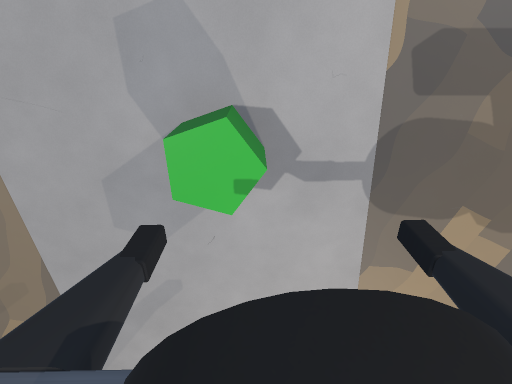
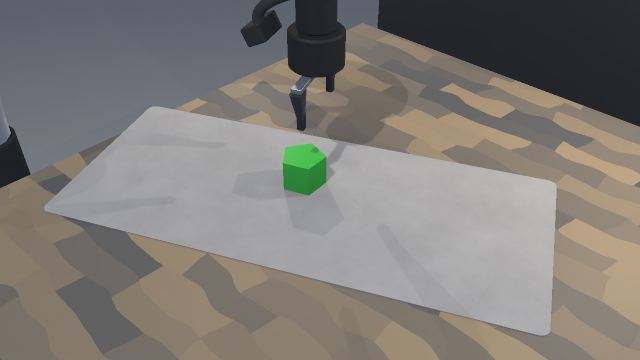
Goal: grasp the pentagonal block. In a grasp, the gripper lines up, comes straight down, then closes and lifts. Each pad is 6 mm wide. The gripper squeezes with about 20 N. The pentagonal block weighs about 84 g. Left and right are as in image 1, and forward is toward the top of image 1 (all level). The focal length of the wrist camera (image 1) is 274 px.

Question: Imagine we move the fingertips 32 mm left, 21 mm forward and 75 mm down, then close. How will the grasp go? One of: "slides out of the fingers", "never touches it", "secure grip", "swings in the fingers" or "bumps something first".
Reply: secure grip
